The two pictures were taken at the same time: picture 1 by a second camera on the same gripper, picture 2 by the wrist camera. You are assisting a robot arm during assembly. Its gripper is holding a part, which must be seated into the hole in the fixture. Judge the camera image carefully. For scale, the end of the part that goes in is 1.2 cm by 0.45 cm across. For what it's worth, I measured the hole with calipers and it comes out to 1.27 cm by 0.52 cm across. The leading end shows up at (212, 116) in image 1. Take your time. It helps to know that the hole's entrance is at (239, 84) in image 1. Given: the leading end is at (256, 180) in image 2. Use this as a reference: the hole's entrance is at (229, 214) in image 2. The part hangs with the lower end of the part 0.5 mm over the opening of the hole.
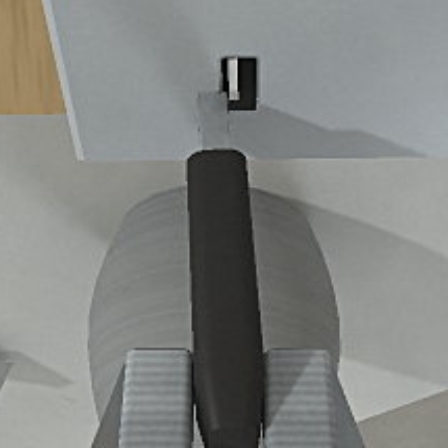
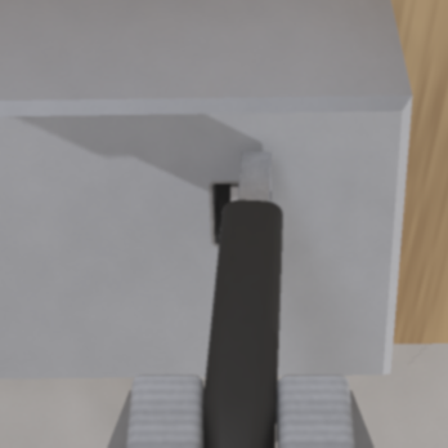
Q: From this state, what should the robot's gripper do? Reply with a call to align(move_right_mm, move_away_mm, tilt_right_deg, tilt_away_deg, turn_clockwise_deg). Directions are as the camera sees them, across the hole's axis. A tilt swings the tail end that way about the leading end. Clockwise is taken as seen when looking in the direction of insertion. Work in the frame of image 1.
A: align(4.0, -7.3, -3, 2, -1)
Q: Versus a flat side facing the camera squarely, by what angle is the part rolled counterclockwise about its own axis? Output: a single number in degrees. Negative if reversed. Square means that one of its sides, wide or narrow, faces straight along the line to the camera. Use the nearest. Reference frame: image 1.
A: -1.5
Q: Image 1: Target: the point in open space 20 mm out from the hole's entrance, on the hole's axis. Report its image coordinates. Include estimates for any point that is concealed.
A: (240, 203)
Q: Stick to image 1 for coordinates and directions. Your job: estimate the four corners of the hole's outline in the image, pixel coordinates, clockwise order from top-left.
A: (220, 57), (256, 56), (256, 110), (222, 110)
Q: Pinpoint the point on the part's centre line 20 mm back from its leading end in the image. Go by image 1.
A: (219, 231)
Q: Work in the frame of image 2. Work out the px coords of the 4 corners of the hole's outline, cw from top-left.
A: (211, 183), (246, 182), (247, 244), (214, 244)
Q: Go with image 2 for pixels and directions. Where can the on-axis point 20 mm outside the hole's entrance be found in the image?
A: (228, 318)
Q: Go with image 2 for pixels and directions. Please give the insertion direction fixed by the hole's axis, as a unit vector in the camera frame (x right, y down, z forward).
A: [0.00, -0.50, 0.87]
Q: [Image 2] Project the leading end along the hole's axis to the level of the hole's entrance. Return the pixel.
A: (256, 178)
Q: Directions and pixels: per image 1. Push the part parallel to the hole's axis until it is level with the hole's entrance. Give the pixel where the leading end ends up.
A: (212, 114)
